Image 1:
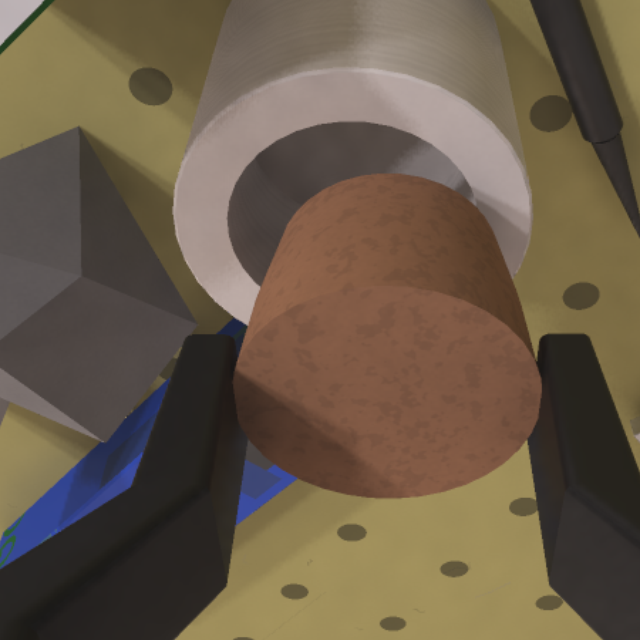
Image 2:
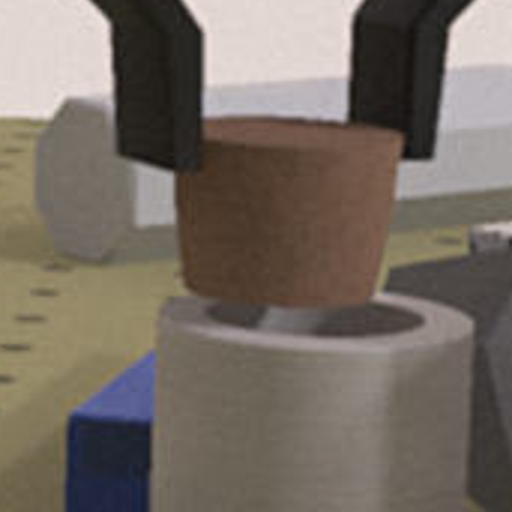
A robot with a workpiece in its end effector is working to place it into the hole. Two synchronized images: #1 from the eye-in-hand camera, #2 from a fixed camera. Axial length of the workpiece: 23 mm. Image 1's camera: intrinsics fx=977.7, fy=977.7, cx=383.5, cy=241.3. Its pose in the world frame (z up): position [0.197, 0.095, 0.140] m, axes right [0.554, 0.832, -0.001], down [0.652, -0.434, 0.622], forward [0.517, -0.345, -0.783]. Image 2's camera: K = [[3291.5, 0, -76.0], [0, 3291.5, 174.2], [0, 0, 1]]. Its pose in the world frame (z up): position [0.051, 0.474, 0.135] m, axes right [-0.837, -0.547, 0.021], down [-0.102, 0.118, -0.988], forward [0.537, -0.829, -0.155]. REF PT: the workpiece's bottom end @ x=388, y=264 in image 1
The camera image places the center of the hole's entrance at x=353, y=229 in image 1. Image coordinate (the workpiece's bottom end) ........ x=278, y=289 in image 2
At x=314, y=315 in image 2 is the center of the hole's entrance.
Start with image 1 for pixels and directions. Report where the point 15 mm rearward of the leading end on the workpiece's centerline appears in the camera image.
x=387, y=348

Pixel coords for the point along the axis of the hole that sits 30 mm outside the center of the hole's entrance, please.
x=346, y=407

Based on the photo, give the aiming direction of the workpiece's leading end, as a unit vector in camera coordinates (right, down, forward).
[0.01, -0.62, 0.78]

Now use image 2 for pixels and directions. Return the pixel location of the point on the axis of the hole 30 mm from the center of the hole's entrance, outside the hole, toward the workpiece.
x=323, y=110

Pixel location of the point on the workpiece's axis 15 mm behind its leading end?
x=283, y=187

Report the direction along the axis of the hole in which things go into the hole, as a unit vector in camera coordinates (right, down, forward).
[-0.02, 0.99, 0.15]

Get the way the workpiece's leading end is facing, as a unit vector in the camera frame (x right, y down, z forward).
[-0.03, 0.99, 0.15]

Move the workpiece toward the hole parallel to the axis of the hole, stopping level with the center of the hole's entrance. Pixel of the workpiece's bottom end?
x=277, y=313

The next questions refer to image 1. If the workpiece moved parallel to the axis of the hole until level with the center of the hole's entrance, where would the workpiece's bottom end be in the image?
x=388, y=246

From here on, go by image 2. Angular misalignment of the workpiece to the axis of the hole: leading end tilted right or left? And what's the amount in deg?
1° left

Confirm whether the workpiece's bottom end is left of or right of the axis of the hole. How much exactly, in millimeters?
5 mm left

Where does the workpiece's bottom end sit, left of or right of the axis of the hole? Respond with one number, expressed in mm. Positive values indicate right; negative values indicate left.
-5

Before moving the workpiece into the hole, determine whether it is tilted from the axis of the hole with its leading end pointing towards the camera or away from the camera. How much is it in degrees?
0°

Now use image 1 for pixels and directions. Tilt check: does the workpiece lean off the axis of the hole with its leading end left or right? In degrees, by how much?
1° right
